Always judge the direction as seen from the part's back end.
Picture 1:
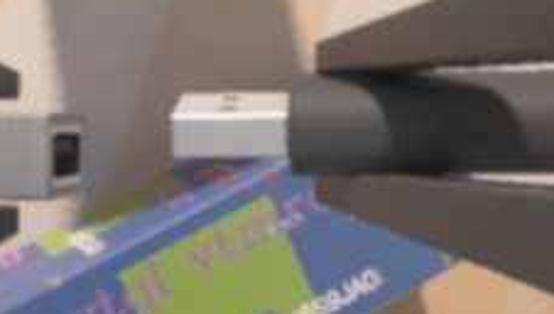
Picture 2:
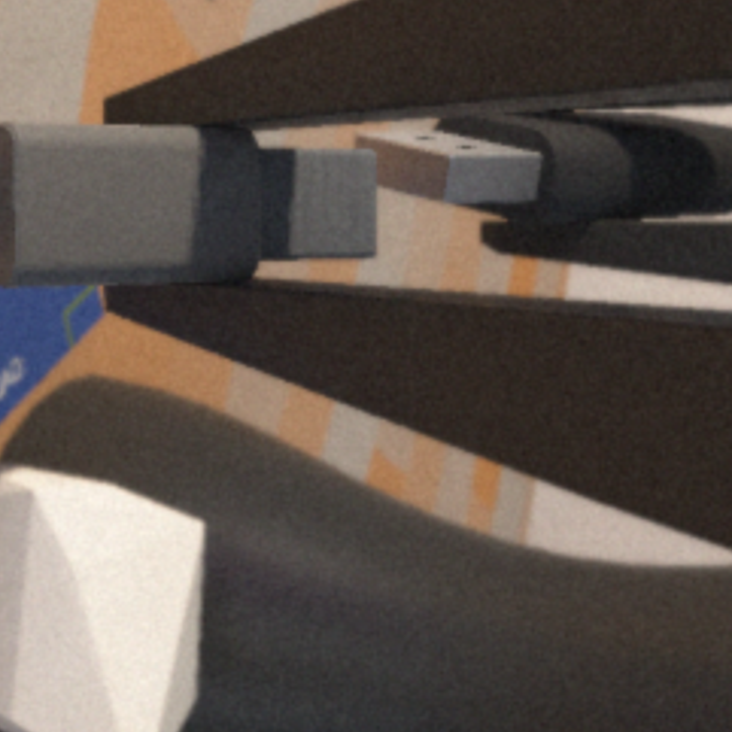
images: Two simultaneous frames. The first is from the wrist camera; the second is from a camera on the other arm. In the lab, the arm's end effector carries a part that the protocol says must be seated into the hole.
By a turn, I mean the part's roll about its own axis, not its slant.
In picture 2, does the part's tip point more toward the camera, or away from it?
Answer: Toward

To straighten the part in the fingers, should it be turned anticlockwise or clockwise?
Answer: Clockwise

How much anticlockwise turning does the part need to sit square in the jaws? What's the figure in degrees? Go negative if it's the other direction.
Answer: -12
